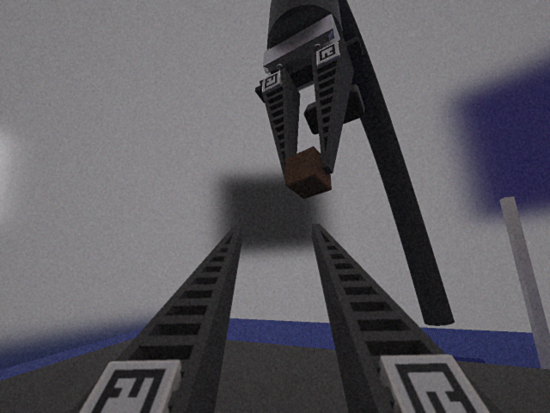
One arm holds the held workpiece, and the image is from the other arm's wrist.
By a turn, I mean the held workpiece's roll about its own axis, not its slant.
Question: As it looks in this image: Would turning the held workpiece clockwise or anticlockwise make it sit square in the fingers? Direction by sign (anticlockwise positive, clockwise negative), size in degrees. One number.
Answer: -8
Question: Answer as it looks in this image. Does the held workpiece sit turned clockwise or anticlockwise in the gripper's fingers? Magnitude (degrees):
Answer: 8 degrees anticlockwise
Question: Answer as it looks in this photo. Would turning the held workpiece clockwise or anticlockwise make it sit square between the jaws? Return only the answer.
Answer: Clockwise
